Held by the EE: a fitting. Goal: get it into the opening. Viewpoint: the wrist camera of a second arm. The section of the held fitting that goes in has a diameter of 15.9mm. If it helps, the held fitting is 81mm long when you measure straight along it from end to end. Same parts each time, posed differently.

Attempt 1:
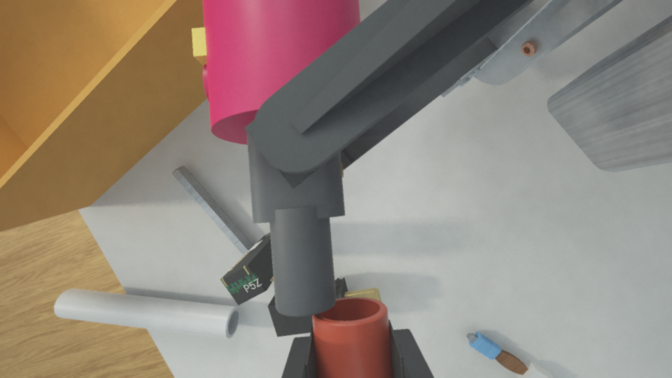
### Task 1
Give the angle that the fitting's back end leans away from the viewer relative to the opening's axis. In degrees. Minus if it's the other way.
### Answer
0

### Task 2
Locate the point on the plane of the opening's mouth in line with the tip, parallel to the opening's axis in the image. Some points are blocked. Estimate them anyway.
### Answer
[307, 313]

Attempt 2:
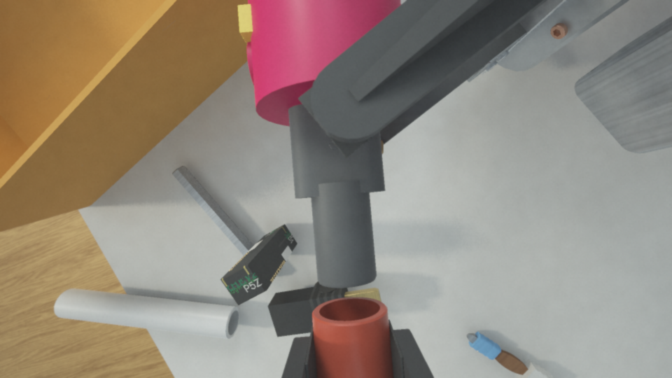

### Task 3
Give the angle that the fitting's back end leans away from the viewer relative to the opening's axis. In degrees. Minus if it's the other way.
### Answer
0

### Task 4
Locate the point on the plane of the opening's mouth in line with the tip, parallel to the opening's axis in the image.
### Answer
[349, 308]

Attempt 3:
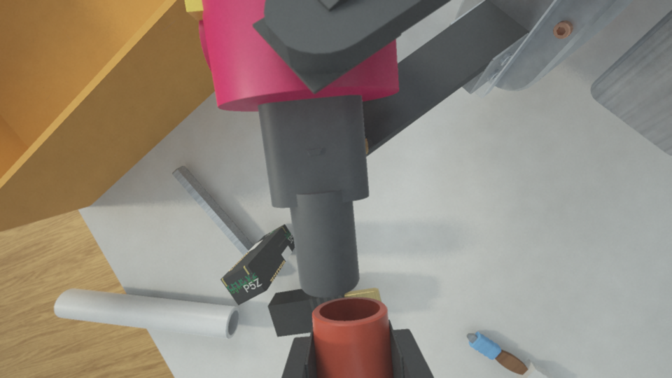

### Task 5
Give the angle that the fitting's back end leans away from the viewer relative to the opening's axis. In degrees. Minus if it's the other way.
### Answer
-14

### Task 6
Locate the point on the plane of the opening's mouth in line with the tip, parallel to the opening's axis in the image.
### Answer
[332, 310]

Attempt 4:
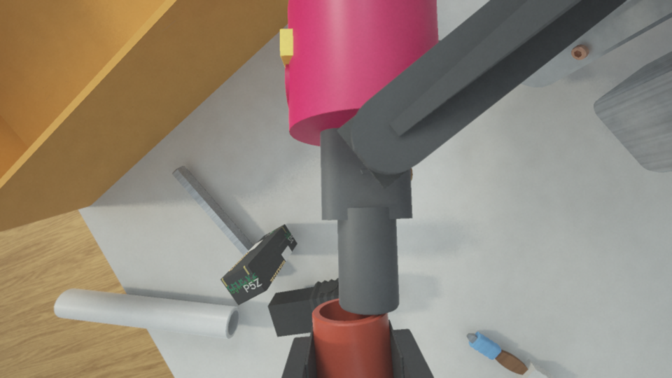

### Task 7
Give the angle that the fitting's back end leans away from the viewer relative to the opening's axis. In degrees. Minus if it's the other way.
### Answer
2

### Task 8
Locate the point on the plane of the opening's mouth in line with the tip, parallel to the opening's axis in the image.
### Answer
[369, 307]
